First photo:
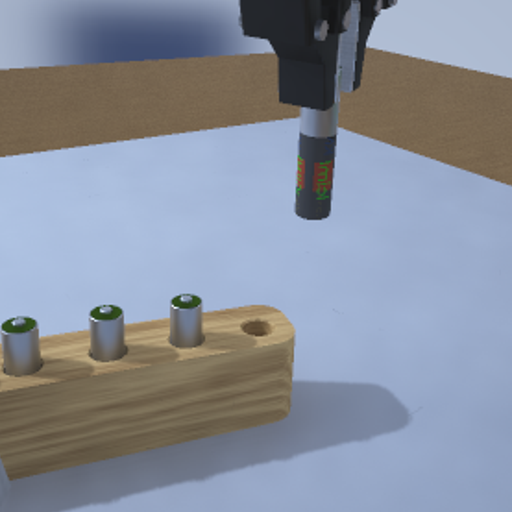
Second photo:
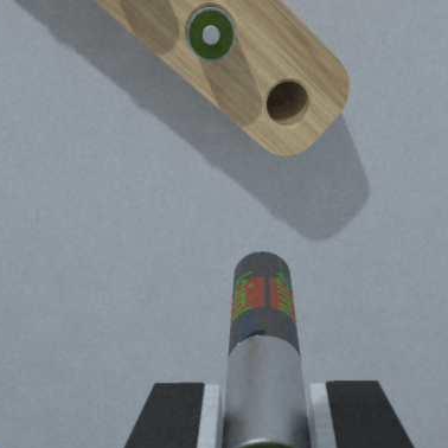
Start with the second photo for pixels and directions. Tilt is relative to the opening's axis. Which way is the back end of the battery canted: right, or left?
It's canted left.
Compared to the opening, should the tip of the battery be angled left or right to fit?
Left.
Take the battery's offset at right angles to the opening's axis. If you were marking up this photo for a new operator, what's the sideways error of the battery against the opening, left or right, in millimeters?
Left, 10.8 mm
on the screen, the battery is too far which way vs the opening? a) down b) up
a
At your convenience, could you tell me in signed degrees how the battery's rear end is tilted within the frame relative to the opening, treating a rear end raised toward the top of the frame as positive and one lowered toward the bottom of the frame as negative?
-2°
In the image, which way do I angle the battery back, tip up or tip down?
Tip down
